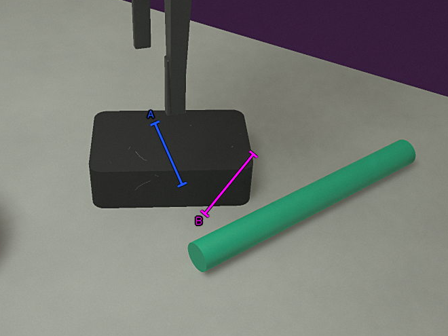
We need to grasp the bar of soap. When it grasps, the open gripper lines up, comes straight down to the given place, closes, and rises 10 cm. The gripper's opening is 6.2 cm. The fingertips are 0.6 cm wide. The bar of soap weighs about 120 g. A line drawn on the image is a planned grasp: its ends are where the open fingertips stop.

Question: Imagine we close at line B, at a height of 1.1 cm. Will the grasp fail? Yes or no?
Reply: Yes
